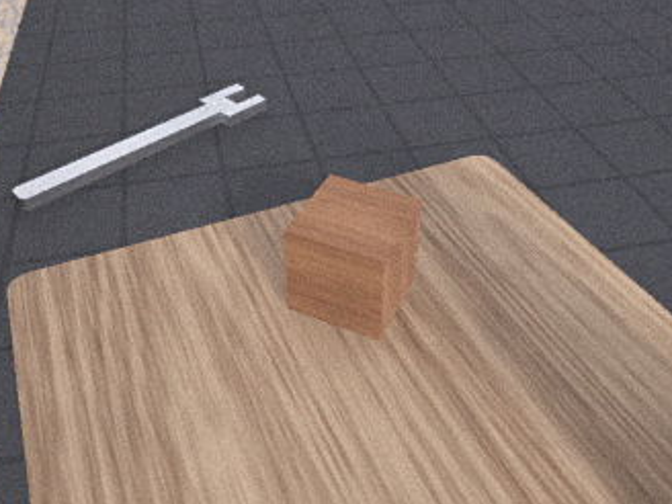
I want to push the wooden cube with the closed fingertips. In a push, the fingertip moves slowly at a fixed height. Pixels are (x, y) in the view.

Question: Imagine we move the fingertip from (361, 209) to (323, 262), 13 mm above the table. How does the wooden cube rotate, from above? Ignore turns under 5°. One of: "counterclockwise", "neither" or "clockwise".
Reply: counterclockwise
